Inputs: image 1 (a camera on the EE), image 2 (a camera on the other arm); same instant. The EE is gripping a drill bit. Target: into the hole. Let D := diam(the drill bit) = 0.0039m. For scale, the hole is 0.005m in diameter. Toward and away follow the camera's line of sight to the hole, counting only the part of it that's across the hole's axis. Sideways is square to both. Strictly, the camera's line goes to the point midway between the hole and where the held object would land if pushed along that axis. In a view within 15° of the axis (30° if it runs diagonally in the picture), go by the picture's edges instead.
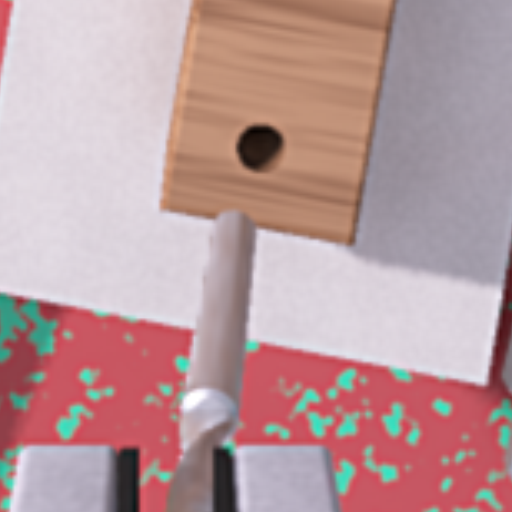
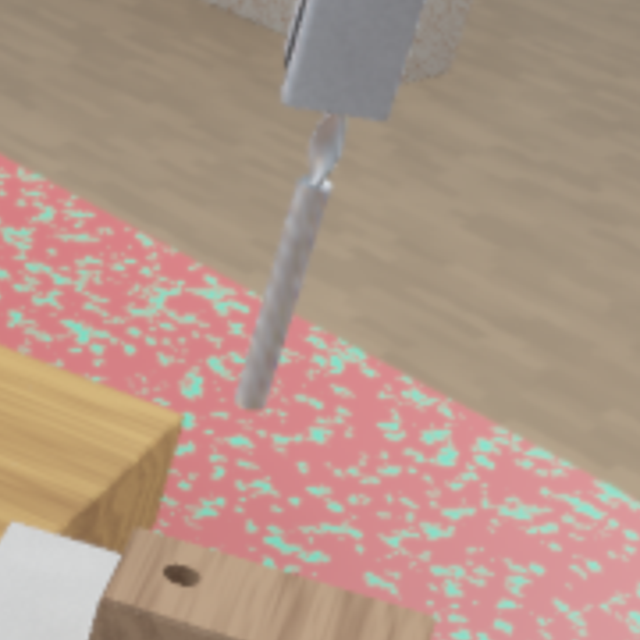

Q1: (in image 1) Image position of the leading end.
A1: (234, 231)
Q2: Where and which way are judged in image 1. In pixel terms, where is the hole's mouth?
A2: (261, 148)
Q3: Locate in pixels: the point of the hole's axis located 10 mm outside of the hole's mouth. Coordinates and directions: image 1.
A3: (263, 188)
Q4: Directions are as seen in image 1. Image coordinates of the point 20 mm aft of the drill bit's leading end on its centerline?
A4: (218, 348)
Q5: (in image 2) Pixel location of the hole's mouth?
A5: (181, 575)
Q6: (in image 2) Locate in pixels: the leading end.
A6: (248, 405)
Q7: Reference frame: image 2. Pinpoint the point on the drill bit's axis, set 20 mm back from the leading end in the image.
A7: (292, 257)
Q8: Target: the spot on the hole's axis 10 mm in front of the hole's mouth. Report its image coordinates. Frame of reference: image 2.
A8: (200, 512)
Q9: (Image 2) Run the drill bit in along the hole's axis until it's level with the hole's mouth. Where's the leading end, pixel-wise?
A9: (200, 567)
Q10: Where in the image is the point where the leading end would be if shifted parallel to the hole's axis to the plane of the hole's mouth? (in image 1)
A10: (233, 124)
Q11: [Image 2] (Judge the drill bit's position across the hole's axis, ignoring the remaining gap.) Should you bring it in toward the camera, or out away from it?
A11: In toward the camera
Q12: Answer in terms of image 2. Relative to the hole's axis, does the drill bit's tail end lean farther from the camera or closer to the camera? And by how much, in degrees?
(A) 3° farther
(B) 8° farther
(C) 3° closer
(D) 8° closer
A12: A
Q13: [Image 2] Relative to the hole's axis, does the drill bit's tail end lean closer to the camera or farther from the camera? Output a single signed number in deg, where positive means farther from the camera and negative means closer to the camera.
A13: 3
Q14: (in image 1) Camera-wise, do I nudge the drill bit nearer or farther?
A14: farther
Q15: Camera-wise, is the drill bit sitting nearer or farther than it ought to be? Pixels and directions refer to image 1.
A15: nearer
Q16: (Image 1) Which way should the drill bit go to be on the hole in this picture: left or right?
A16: right
